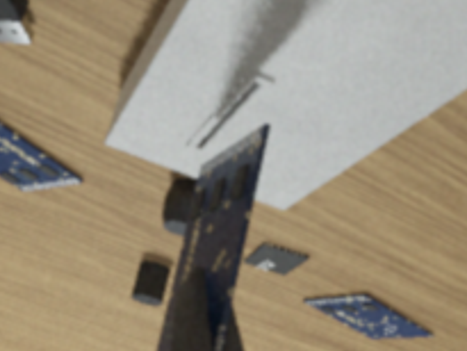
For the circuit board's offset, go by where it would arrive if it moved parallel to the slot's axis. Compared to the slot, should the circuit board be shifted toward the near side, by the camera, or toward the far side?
Toward the far side, 10 mm.
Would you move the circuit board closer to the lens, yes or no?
No
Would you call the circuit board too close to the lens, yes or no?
Yes
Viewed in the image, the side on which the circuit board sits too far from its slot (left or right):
Right
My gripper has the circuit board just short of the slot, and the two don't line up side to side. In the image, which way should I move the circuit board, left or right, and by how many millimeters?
Left, 4 mm
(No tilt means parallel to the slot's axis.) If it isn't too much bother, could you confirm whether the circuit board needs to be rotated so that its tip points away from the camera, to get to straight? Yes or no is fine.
Yes
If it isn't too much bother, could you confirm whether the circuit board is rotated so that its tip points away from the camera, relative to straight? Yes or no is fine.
No
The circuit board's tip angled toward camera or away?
toward
